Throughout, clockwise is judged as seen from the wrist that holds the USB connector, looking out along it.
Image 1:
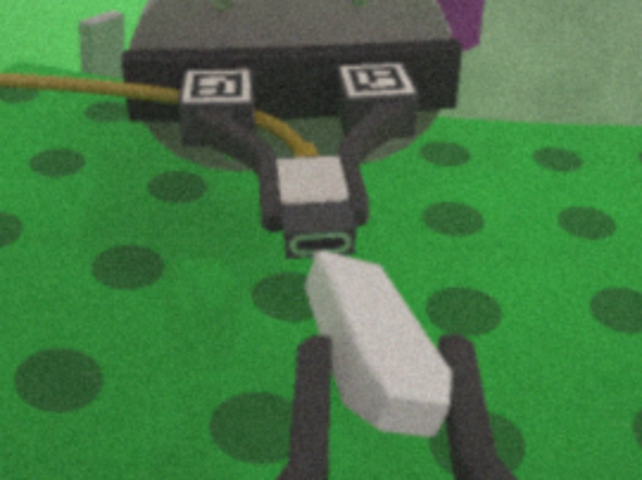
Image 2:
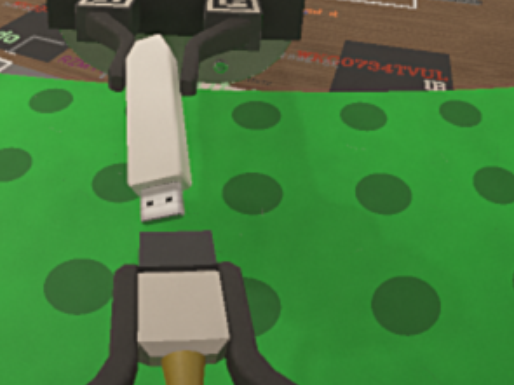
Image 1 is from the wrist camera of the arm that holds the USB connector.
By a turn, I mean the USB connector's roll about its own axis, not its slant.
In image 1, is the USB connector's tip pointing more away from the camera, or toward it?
Away
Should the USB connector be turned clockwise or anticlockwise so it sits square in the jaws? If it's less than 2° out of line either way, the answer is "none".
Anticlockwise
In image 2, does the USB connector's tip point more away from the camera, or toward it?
Toward
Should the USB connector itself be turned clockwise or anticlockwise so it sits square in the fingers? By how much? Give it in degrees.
Anticlockwise, 18.7°
